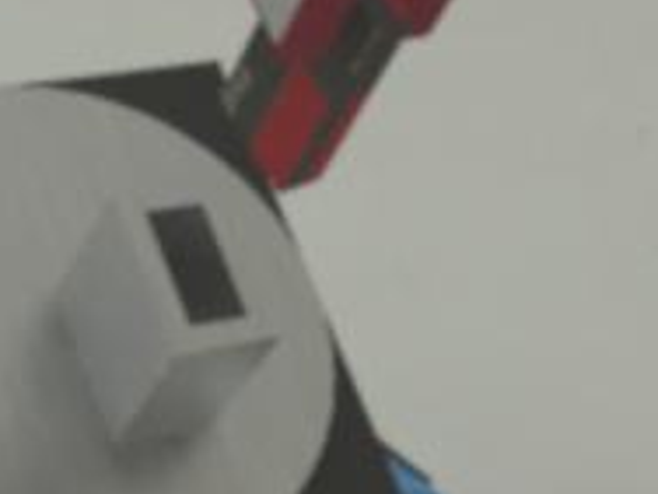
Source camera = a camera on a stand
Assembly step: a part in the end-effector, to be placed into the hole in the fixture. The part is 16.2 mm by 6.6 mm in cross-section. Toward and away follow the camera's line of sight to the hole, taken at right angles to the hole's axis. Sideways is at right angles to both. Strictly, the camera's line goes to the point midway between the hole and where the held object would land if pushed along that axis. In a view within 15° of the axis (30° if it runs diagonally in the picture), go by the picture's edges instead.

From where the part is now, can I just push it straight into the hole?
No. Swing the part's tail end 3° right and 3° to the far side, pivoting on its tip. Turn it 8° clockwise, as seen from its tail end. Move the part 1.2 mm right and 1.8 mm to the near side. Then push it straight in.
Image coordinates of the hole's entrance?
(196, 263)
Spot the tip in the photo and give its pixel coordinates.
(269, 138)
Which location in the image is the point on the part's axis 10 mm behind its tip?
(291, 97)
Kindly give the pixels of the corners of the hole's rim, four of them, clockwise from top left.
(144, 211), (202, 202), (248, 316), (189, 327)
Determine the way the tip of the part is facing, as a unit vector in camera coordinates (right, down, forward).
[-0.19, 0.52, 0.83]
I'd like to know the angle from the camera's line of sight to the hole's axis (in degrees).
37°
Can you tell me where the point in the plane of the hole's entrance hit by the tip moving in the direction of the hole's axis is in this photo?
(194, 250)
